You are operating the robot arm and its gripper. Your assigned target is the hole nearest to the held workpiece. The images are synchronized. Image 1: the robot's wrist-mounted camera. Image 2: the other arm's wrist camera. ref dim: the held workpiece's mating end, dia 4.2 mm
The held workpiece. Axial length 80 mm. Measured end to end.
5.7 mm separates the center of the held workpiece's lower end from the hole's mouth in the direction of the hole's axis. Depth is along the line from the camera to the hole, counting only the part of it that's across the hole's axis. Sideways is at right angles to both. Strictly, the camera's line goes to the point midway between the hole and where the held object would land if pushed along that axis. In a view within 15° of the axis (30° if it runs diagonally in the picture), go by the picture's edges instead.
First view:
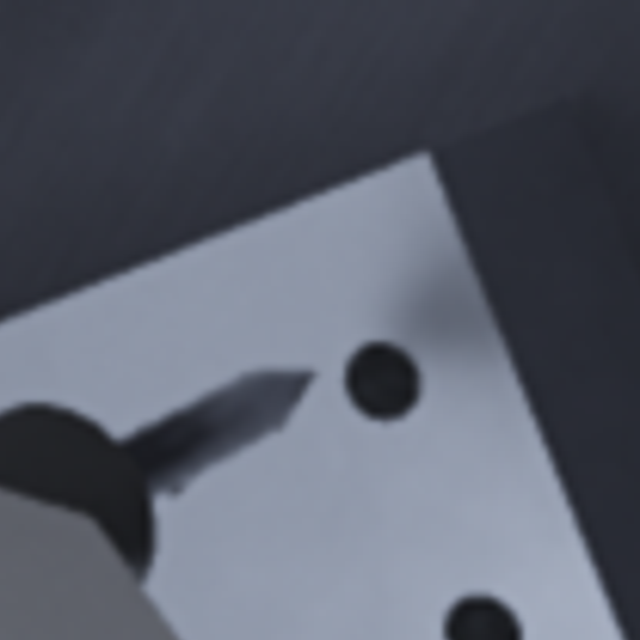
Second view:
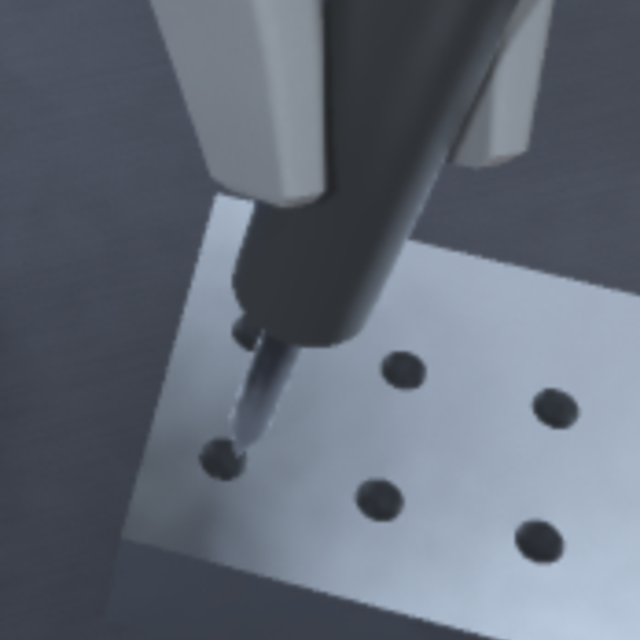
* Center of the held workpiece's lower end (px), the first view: (311,374)
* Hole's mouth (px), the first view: (382,381)
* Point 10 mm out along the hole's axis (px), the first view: (309,418)
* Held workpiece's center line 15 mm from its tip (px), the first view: (186,442)
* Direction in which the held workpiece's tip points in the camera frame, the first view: [0.66, -0.32, 0.68]
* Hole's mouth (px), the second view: (223,459)
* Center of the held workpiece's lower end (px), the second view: (237,453)
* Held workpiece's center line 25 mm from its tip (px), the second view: (292,315)
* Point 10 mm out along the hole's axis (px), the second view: (236,411)
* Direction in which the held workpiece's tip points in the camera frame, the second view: [-0.10, 0.55, 0.83]
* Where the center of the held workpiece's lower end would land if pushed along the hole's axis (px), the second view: (229,479)
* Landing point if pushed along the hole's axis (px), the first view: (352,354)

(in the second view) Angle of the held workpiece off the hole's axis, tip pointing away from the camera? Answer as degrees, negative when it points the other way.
-2

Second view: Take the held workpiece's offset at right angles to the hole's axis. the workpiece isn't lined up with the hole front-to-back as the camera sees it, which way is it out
forward, toward the camera

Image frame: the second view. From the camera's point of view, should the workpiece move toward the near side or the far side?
Toward the far side.

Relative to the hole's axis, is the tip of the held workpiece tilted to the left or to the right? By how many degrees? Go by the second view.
3 degrees left

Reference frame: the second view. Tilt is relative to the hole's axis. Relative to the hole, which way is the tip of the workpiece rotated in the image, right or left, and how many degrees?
Left, 3 degrees

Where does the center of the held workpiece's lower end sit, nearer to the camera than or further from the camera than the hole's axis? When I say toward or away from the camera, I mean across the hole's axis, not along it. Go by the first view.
Further

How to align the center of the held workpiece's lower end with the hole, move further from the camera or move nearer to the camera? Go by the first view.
Nearer

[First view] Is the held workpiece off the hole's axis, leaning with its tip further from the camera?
No

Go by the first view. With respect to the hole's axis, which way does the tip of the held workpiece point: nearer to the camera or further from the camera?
Nearer
